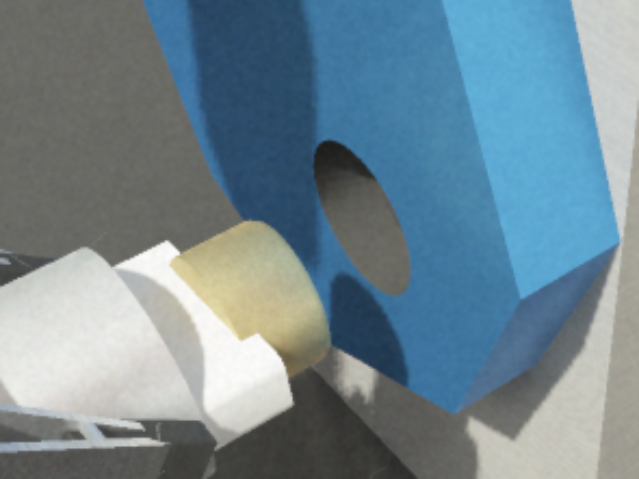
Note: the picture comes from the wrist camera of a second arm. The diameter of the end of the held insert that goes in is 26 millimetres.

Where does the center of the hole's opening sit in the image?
(360, 219)
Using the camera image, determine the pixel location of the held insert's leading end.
(288, 288)
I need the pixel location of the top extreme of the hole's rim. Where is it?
(320, 142)
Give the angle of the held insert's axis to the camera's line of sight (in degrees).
72.1
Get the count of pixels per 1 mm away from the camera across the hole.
2.2
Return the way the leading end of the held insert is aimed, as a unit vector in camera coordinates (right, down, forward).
[0.79, -0.49, 0.35]
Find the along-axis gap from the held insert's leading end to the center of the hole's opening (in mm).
18
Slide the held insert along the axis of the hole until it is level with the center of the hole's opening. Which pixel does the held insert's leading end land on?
(375, 242)
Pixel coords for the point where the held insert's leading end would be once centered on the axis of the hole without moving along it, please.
(273, 265)
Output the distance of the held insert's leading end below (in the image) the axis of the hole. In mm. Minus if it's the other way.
5
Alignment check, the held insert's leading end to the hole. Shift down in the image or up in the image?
Up
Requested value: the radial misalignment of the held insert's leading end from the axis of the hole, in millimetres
5
